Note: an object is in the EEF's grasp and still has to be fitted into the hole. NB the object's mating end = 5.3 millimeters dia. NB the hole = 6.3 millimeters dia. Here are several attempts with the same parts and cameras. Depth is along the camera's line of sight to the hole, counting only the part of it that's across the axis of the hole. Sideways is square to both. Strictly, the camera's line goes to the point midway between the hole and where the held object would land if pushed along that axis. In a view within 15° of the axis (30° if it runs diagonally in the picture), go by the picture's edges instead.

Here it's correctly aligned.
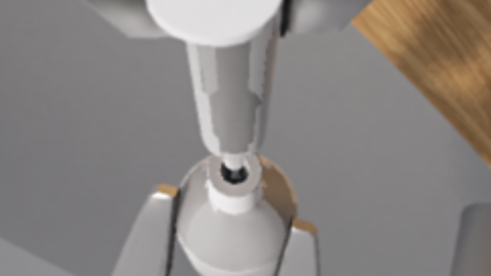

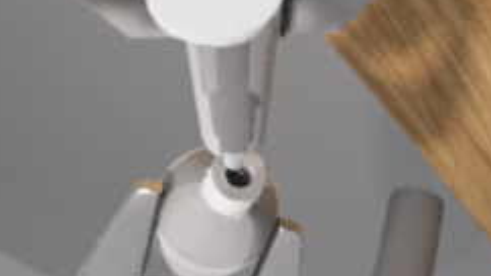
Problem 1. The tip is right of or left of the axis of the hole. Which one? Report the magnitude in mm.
Left, 1.7 mm
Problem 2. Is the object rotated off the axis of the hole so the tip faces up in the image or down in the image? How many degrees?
Down, 2°
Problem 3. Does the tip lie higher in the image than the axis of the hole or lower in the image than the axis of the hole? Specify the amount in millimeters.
Higher, 1.9 mm
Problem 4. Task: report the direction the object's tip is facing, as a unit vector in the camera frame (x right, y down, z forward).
[-0.04, 0.14, 0.99]
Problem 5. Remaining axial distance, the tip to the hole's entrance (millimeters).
Hard to tell from nearly end-on: about 1 to 16 mm. A side view would settle it.

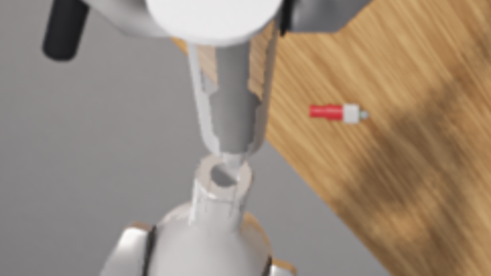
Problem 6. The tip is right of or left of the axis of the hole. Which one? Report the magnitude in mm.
Right, 1.4 mm
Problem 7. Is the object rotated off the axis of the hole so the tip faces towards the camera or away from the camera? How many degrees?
Away, 18°
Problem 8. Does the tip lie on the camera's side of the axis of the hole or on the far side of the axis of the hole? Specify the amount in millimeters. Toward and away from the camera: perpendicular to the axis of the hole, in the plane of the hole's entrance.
Far side, 0.3 mm
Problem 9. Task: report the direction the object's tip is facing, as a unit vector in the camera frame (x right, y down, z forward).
[-0.04, 0.14, 0.99]
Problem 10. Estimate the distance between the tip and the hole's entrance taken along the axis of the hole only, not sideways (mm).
6.1 mm

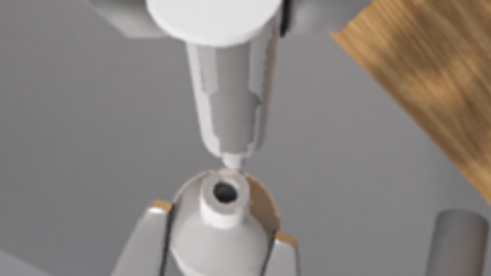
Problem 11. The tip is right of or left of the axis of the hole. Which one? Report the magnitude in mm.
Right, 1.3 mm
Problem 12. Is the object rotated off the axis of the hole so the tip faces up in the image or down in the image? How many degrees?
0°
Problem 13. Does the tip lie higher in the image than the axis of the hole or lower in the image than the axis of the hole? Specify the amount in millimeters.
Higher, 0.1 mm
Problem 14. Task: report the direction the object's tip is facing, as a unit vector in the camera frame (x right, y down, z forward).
[-0.04, 0.14, 0.99]
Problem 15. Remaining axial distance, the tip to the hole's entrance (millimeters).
Hard to tell from nearly end-on: about 23 to 40 mm. A side view would settle it.

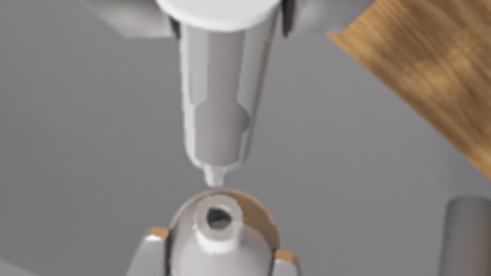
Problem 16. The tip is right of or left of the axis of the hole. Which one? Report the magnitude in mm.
Right, 0.2 mm
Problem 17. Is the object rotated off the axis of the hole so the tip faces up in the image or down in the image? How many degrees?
Down, 4°
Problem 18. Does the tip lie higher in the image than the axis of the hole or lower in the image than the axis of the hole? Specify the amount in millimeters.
Higher, 3.1 mm
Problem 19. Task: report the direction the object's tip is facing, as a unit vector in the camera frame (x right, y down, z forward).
[-0.09, 0.20, 0.98]
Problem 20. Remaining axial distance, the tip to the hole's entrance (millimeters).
Hard to tell from nearly end-on: about 22 to 40 mm. A side view would settle it.

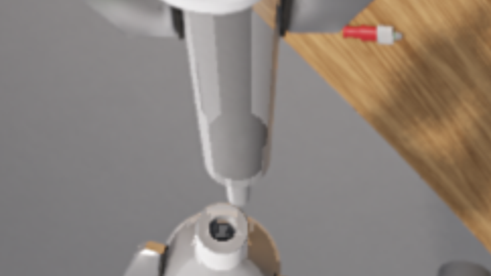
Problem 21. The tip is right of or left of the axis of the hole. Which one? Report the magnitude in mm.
Right, 3.0 mm
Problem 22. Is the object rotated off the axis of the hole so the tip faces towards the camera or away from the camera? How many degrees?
Towards, 2°
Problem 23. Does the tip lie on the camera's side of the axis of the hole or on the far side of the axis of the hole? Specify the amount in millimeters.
Far side, 2.0 mm
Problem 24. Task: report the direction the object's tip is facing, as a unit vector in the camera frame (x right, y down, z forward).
[-0.02, 0.27, 0.96]
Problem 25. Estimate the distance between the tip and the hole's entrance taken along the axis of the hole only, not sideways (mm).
17.8 mm

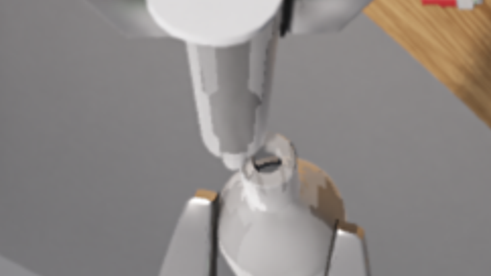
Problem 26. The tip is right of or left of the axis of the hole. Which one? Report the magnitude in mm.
Left, 6.3 mm
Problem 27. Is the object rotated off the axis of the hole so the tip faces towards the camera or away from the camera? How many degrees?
Away, 7°
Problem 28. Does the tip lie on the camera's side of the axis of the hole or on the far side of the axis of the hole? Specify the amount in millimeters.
Far side, 1.8 mm
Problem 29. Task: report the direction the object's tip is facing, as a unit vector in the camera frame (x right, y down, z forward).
[-0.04, 0.14, 0.99]
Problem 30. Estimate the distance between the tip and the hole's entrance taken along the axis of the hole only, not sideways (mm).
0.5 mm

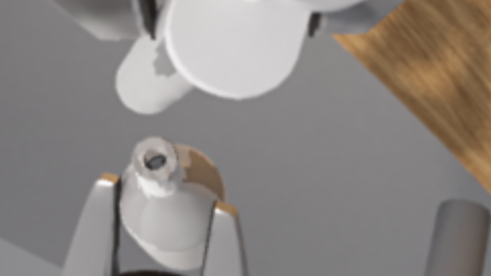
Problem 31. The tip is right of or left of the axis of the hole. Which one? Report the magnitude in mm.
Right, 0.9 mm
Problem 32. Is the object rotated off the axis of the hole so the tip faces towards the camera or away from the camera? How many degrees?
Away, 19°
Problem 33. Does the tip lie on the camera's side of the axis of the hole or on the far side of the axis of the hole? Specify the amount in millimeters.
Far side, 1.6 mm
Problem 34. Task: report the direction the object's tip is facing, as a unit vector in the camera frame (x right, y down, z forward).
[-0.33, -0.08, 0.94]
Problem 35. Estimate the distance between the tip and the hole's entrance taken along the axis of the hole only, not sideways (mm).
38.9 mm
